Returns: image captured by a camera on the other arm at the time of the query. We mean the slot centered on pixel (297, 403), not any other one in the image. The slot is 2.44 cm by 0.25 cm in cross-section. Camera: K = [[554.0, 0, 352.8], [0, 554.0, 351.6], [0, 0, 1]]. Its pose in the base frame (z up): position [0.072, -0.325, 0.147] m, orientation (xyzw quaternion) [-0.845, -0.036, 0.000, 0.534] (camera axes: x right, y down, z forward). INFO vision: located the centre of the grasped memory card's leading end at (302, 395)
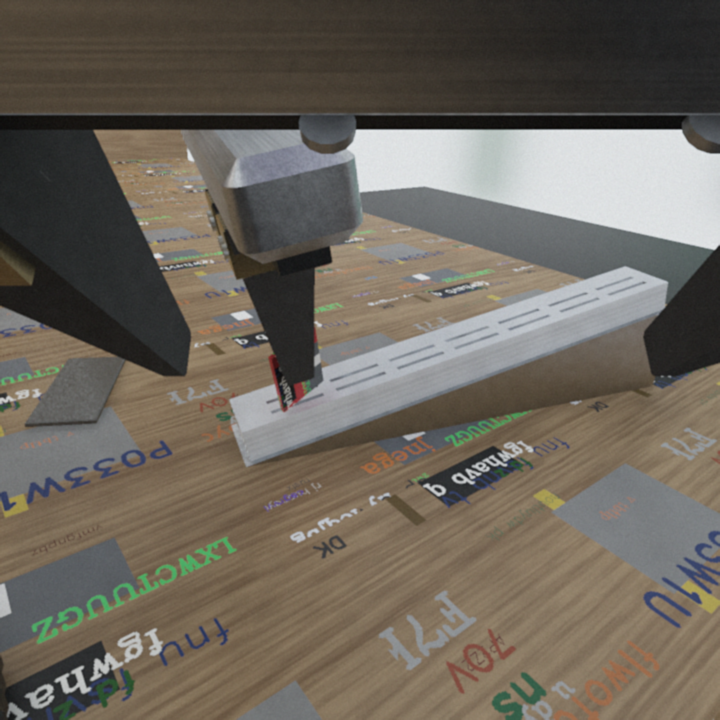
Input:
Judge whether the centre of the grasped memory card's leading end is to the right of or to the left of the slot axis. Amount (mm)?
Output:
Right, 3 mm
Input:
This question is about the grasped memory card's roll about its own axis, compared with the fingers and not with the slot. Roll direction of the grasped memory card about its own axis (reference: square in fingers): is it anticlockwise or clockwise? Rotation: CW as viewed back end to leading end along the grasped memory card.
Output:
Anticlockwise
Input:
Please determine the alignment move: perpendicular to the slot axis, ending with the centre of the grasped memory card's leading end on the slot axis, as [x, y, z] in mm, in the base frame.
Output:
[-2.7, -1.2, -0.6]
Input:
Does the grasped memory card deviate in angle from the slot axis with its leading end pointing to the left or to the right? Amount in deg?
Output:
Left, 1°
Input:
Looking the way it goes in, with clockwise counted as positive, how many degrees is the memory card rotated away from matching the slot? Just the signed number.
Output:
-24
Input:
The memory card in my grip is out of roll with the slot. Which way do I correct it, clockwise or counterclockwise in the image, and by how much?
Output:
Clockwise, by 24°.
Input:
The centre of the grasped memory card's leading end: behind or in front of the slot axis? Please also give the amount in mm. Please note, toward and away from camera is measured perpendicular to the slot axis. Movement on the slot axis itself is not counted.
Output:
0 mm
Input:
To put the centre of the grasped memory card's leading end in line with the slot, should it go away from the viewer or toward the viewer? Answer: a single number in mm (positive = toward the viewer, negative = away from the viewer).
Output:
0
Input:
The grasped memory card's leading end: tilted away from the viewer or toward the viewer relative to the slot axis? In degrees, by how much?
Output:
Away, 14°
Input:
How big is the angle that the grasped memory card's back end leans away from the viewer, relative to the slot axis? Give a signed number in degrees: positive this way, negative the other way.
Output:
-14
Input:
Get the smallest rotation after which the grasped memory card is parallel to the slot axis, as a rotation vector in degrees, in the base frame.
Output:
[-13, -5, -3]
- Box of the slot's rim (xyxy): [270, 392, 324, 413]
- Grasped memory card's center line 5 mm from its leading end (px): (301, 387)
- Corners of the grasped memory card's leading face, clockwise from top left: (281, 410), (320, 379), (323, 381), (284, 413)
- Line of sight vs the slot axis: 57°
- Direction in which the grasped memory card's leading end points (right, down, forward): [0.07, 0.73, 0.68]
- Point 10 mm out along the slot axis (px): (293, 384)
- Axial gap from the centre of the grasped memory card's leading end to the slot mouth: 3 mm
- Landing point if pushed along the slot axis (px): (304, 401)
